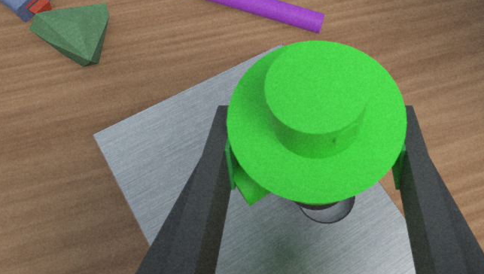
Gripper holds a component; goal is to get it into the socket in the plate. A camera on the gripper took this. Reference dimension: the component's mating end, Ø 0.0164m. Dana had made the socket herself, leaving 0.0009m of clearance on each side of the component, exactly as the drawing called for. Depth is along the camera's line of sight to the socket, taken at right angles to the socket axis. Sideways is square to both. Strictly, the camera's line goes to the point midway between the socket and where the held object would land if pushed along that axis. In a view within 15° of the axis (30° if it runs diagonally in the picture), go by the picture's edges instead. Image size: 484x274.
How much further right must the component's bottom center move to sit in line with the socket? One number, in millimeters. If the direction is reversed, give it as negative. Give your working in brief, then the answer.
Bottom at x=316, y=185, socket at x=325, y=194
Gap along the axis ≈ 12.8 mm
Pushed straight in, it lands at x=312, y=196
Its miss has a component of 11.5 px left
Scale that way ≈ 3.07 px/mm
Offset = 11.5 / 3.07 = 3.7 mm
Final answer: 3.7
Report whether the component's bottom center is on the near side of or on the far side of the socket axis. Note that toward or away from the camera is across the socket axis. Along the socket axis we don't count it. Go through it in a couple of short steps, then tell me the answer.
Bottom at x=316, y=185, socket at x=325, y=194
Gap along the axis ≈ 12.8 mm
Pushed straight in, it lands at x=312, y=196
Its miss has a component of 8.0 px to the near side
Scale that way ≈ 2.97 px/mm
Offset = 8.0 / 2.97 = 2.7 mm
Final answer: Near side
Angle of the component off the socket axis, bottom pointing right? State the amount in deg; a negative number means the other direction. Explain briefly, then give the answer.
Bottom at x=316, y=185
50 mm back along its center line: x=316, y=113
If it were straight, that would be at x=342, y=115
The difference has a component of 24.7 px left
At about 4.94 px/mm, that's 24.7 / 4.94 = 5.0 mm
Its tail end leans asin(5.0 / 50) = 6° that way, so its bottom points right
Final answer: 6
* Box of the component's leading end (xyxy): [290, 161, 342, 211]
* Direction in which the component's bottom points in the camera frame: [0.00, 0.41, 0.91]
